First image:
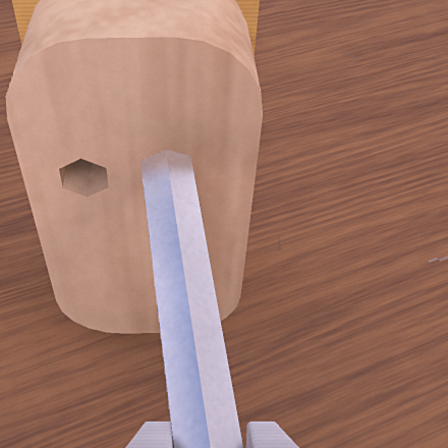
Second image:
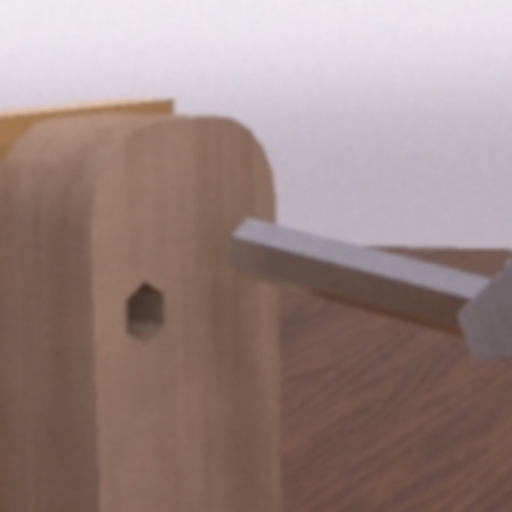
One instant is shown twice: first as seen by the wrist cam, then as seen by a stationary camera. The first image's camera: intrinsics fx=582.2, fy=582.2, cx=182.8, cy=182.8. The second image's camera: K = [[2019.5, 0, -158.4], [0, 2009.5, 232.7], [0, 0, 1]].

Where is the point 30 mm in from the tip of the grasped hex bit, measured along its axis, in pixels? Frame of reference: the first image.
(198, 388)

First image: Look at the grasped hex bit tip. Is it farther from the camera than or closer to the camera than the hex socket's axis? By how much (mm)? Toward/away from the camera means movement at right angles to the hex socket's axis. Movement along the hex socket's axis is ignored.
closer, 8.8 mm

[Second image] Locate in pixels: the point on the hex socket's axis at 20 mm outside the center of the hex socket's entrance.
(273, 329)

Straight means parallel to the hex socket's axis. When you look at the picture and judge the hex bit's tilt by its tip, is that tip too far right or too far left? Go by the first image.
The tip is too far left.

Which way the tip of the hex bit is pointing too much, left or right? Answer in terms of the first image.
It points too much to the left.

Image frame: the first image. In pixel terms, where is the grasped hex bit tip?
(165, 164)

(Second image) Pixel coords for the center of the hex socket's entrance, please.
(145, 313)

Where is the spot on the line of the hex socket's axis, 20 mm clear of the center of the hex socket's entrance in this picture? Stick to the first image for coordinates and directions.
(69, 289)

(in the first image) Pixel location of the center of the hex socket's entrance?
(84, 178)

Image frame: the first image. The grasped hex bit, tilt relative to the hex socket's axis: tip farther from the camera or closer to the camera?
closer

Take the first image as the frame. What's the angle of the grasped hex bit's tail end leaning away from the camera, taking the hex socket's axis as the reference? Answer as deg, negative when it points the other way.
9

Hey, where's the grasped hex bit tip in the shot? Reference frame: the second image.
(241, 246)

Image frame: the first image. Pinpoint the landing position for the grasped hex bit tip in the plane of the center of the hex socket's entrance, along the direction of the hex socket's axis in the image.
(165, 139)

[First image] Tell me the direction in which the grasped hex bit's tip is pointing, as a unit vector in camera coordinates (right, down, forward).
[-0.13, -0.81, 0.57]

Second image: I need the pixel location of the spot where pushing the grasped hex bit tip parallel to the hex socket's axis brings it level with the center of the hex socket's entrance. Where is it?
(209, 243)

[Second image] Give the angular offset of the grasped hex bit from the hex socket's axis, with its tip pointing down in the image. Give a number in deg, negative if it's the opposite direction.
-8

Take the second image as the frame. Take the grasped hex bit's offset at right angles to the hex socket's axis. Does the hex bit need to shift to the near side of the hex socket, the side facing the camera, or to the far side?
near

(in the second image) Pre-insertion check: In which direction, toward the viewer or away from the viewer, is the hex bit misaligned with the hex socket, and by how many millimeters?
Away from the viewer, 10.6 mm
